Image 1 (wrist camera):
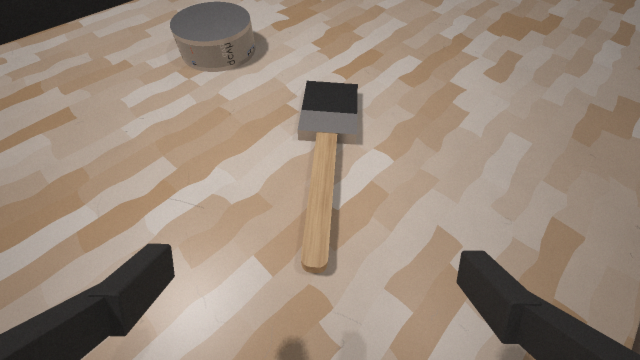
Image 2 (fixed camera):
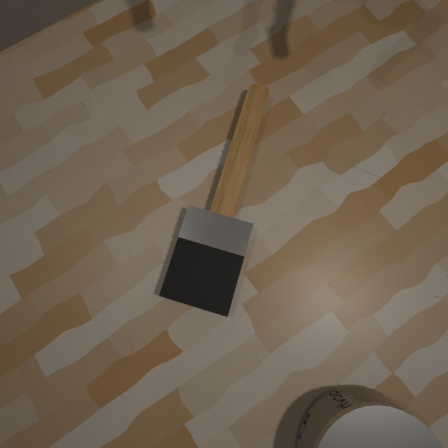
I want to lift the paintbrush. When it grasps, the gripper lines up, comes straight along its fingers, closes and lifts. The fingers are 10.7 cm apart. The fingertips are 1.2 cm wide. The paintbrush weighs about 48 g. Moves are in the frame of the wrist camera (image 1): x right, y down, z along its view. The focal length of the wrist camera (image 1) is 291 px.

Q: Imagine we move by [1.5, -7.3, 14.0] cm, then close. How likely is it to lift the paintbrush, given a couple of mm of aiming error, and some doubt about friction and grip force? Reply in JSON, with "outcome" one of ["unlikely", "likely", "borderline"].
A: {"outcome": "unlikely"}

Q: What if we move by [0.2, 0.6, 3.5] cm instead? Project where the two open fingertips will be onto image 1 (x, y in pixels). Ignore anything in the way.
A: [213, 253] and [428, 257]

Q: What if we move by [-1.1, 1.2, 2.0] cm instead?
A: [170, 275] and [411, 280]

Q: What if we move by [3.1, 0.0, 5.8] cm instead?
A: [278, 232] and [463, 236]
